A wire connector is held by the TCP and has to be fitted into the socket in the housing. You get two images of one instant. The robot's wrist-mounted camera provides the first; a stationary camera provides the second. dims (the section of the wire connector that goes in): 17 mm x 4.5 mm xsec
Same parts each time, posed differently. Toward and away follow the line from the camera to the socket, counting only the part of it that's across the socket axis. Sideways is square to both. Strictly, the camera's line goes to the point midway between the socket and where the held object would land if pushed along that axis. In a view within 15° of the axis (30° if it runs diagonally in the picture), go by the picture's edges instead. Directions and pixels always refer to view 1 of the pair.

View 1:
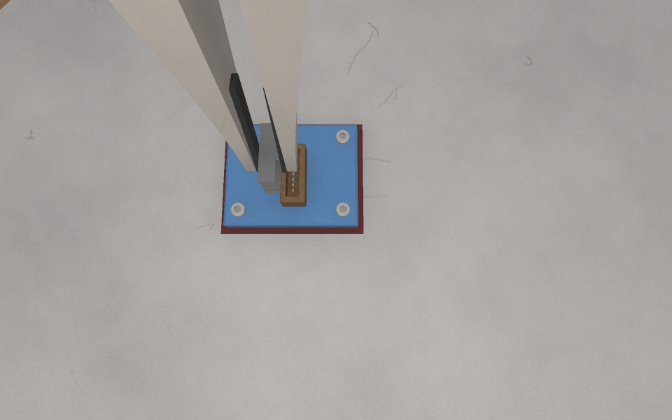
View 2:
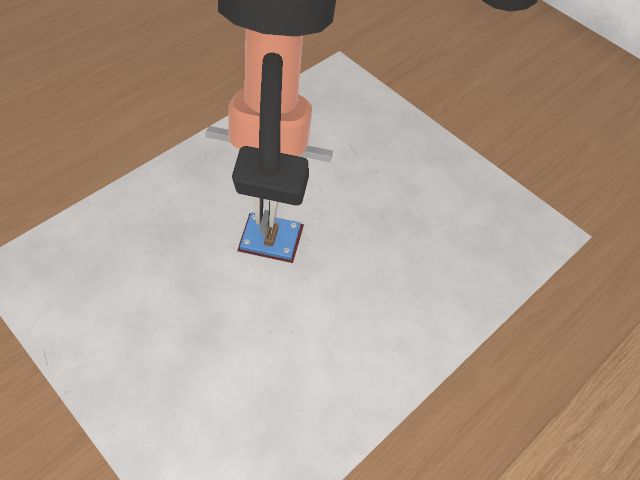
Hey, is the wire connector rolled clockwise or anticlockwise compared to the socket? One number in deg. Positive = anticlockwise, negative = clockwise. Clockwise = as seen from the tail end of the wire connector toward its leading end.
0.0
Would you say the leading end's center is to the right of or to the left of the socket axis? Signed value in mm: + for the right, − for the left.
-5.1
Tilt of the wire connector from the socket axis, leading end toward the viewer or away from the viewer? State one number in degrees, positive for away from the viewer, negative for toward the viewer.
-4.6
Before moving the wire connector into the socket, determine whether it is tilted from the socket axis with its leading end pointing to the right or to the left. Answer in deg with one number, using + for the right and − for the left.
-2.7
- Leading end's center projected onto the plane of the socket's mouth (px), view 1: (277, 174)

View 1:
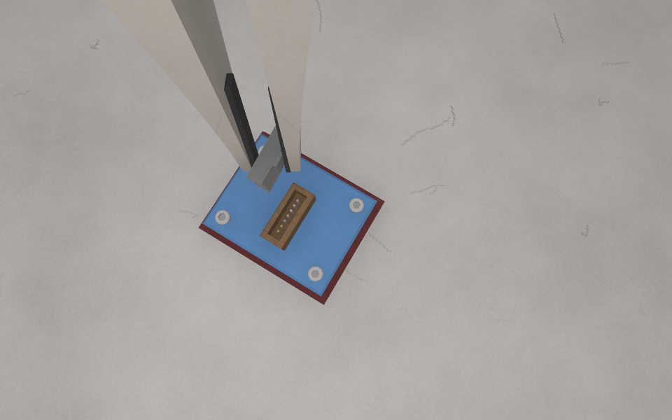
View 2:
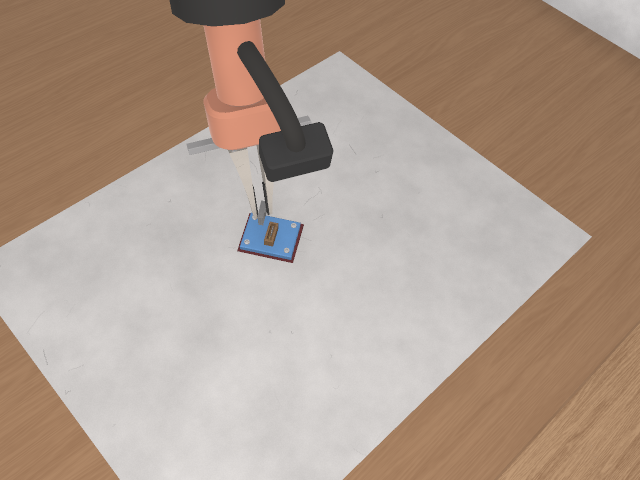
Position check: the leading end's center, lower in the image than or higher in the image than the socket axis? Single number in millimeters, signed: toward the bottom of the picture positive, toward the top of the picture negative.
-15.5
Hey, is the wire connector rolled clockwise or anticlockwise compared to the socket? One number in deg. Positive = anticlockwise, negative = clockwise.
3.9
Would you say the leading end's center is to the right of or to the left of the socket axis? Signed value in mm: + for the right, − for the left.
-3.7
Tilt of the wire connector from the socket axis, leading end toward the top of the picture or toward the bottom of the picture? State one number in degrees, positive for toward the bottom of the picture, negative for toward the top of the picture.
0.0
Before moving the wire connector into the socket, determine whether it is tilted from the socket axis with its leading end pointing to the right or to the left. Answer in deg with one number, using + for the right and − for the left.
0.0
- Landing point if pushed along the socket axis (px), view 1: (277, 169)

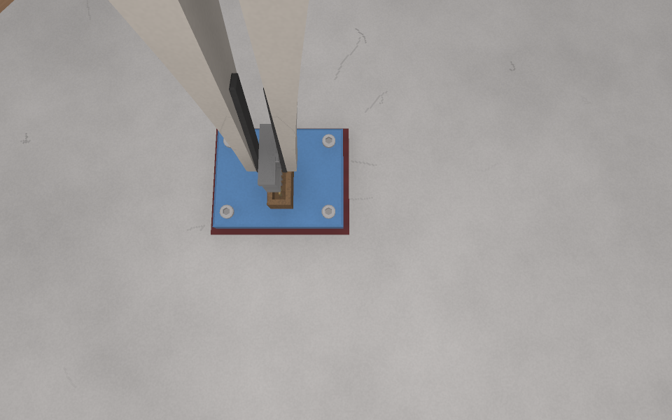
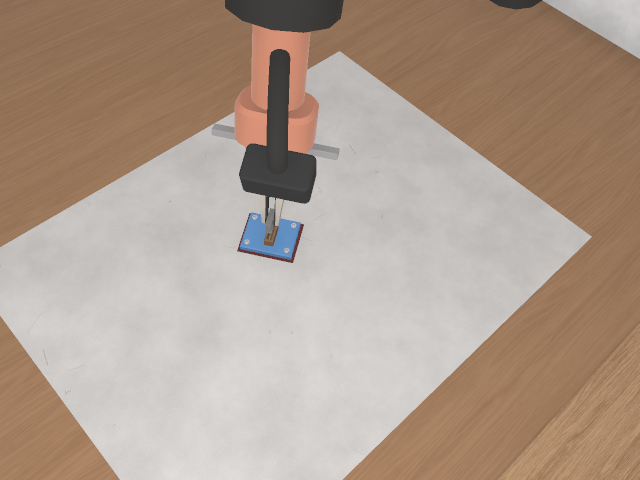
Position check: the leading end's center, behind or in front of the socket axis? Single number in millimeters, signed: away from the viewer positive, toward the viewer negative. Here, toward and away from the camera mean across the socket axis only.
0.0
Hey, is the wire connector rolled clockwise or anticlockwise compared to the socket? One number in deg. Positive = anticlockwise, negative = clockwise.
0.0
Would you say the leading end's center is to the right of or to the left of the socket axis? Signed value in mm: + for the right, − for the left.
0.0
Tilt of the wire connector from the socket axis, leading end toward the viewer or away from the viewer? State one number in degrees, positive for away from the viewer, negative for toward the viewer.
0.0
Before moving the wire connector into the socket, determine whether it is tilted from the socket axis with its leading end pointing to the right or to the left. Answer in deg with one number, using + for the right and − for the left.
0.0
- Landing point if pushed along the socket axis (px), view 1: (279, 175)
